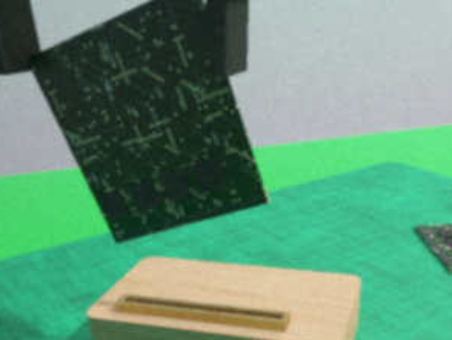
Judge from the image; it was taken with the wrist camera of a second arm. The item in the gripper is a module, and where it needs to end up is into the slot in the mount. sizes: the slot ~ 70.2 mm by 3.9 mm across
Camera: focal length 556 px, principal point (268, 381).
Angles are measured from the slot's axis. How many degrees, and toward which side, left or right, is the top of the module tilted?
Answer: 16 degrees, left
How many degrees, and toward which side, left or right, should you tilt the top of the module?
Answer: 16 degrees, right
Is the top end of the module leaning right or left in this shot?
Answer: Left.
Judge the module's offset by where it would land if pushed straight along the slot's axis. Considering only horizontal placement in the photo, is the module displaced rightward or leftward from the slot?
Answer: It's displaced leftward.
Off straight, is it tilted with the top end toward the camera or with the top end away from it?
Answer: Top away
